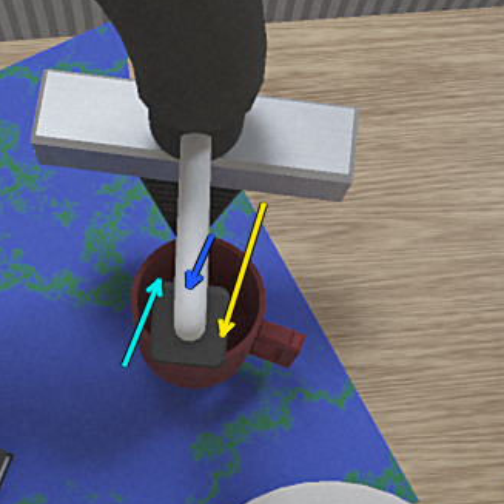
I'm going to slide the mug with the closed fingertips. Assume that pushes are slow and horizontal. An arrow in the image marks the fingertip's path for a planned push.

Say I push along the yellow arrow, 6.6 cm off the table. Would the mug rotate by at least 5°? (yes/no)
yes
